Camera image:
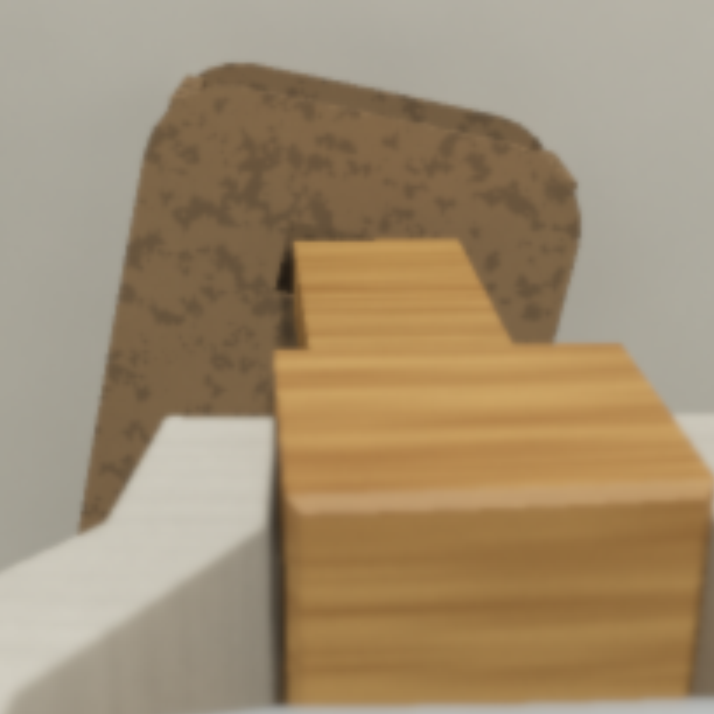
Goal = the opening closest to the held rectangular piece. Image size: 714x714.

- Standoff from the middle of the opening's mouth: 5.2 mm
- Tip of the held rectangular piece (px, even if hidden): [375, 275]
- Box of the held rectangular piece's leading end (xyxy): [302, 245, 447, 304]
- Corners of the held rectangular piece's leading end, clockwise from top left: [302, 248], [447, 245], [446, 301], [303, 304]
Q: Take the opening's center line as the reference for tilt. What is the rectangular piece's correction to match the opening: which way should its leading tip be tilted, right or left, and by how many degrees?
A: Right, 4 degrees
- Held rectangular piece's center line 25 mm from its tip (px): [393, 336]
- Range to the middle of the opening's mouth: 20.9 cm
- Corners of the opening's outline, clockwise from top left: [289, 220], [447, 252], [430, 325], [274, 293]
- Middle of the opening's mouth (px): [360, 273]
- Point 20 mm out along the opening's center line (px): [362, 315]
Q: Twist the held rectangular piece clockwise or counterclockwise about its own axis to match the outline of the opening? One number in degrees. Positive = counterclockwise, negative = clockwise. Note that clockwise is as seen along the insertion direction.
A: -12
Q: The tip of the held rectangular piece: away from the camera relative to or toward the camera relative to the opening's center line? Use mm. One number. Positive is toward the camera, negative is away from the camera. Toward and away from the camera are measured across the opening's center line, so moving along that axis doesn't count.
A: 1.0
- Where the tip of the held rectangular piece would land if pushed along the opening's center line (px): [374, 265]
